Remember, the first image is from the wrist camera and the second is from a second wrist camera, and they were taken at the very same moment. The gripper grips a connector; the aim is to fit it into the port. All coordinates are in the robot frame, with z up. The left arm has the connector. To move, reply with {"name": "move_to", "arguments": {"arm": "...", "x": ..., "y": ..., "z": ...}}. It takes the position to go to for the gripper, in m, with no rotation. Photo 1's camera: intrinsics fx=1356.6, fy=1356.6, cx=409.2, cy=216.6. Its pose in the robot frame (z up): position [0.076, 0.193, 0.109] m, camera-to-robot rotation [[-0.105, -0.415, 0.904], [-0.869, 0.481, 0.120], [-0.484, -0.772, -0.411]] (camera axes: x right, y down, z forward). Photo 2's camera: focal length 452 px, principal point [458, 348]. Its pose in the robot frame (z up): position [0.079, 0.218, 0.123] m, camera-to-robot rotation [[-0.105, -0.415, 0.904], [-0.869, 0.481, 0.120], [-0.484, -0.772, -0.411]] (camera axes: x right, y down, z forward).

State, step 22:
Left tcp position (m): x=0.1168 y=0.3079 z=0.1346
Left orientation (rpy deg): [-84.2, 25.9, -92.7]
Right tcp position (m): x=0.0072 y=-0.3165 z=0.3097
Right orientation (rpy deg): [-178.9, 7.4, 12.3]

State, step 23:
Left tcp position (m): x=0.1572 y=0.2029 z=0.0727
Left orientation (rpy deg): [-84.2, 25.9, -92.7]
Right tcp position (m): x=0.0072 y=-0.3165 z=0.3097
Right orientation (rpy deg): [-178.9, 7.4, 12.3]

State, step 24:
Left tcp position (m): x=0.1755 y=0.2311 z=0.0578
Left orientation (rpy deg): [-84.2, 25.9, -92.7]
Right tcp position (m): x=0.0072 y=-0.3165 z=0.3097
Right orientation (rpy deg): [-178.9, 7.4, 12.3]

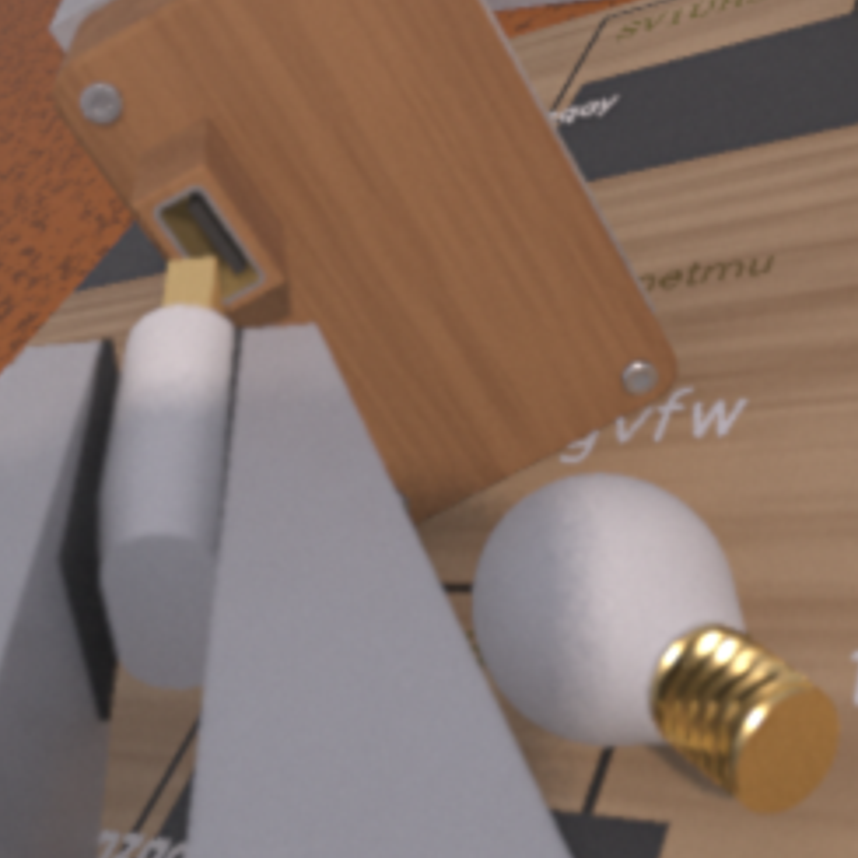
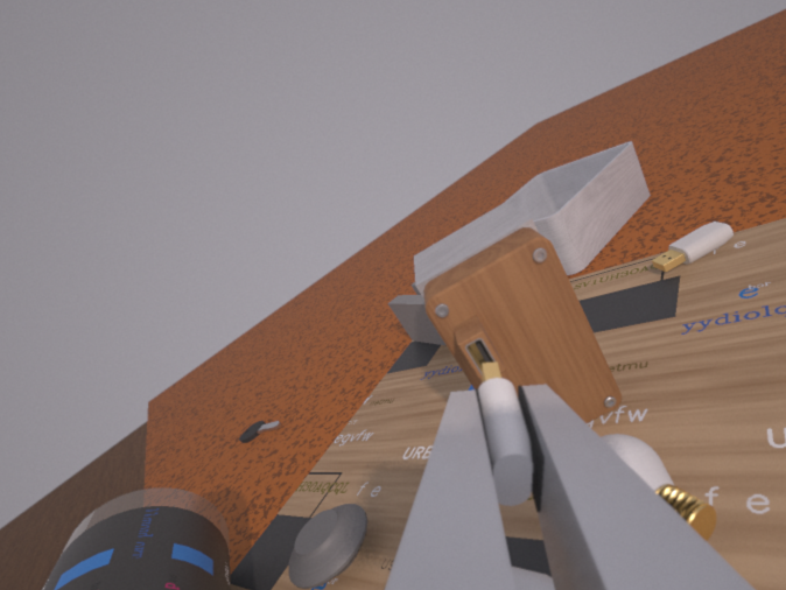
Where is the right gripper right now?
x=0.0072 y=-0.3165 z=0.3097
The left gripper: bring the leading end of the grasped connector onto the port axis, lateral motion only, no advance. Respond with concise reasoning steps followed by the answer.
Now at x=0.1755 y=0.2311 z=0.0578
Move by x=0.0000 y=0.0002 z=-0.0012
x: 0.1755 + 0.0000 = 0.1755
y: 0.2311 + 0.0002 = 0.2313
z: 0.0578 - 0.0012 = 0.0566
Final answer: {"name": "move_to", "arguments": {"arm": "left", "x": 0.1755, "y": 0.2313, "z": 0.0566}}
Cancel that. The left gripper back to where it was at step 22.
{"name": "move_to", "arguments": {"arm": "left", "x": 0.1168, "y": 0.3079, "z": 0.1346}}
